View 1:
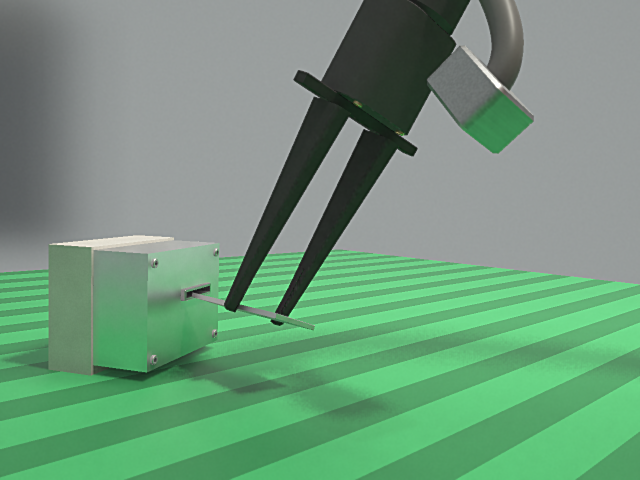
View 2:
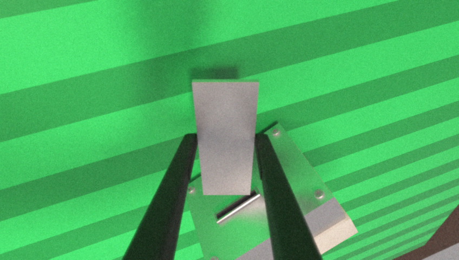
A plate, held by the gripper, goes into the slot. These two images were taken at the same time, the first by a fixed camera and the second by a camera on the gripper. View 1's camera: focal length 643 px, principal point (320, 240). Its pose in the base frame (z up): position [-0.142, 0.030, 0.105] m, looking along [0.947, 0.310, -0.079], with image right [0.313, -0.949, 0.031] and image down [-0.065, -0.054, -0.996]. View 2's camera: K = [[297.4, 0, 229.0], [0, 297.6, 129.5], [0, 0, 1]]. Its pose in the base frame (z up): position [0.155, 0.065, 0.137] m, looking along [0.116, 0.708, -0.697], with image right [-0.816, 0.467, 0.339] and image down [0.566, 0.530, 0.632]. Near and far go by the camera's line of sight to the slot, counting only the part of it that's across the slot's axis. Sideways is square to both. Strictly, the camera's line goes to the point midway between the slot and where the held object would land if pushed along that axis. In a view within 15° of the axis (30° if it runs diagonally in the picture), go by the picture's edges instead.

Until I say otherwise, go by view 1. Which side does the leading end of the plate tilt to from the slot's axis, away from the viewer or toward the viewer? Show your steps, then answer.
If it were straight, the plate would be seen about 63° from end-on
It's seen about 34° from end-on
Its rear end leans 63 - 34 = 29° toward the viewer, so its leading end points away from the viewer
Final answer: away

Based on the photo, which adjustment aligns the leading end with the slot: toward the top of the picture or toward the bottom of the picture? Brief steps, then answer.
Leading end at (210, 300), slot at (198, 291)
Gap along the axis ≈ 8.1 mm
Pushed straight in, it lands at (198, 299)
Its miss has a component of 7.6 px toward the bottom of the picture
Scale that way ≈ 1.68 px/mm
Offset = 7.6 / 1.68 = 4.5 mm
Final answer: up

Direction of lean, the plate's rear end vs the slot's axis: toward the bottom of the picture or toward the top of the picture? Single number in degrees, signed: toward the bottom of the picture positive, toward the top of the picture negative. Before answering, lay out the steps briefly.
Leading end at (210, 300)
50 mm back along its center line: (261, 313)
If it were straight, that would be at (289, 307)
The difference has a component of 7.7 px toward the bottom of the picture
At about 1.82 px/mm, that's 7.7 / 1.82 = 4.2 mm
Its rear end leans asin(4.2 / 50) = 5° that way, so its leading end points toward the top of the picture
Final answer: 5

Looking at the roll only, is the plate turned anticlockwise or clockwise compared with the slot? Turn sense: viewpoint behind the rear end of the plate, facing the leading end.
clockwise

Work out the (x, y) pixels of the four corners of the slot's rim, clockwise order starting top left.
(186, 292), (209, 285), (209, 291), (186, 298)

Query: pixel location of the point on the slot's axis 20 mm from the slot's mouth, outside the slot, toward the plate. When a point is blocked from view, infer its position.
(228, 294)

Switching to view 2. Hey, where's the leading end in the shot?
(226, 193)

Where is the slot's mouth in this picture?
(235, 204)

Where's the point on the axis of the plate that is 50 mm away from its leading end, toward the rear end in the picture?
(226, 131)

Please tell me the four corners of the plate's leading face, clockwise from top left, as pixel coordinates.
(203, 191), (249, 191), (250, 195), (203, 195)

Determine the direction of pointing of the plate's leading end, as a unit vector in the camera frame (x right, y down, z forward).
[0.00, 0.73, 0.68]

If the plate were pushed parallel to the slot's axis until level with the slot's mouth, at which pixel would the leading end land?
(232, 198)

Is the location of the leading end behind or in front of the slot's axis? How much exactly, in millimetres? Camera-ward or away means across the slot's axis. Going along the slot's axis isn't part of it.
behind, 4.3 mm

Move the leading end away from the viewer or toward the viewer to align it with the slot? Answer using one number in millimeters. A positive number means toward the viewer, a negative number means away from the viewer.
4.3
